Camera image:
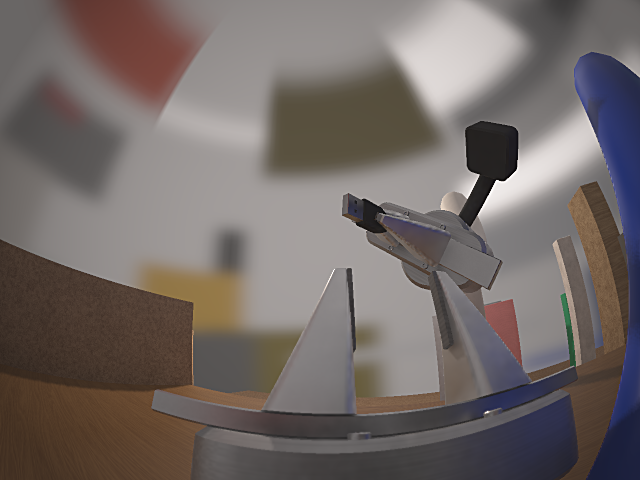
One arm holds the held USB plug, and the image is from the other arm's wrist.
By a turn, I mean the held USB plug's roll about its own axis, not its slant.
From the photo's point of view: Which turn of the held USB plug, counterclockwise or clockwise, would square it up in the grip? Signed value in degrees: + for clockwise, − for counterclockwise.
31.2
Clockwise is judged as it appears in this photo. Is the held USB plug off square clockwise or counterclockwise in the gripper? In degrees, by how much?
31.2° counterclockwise
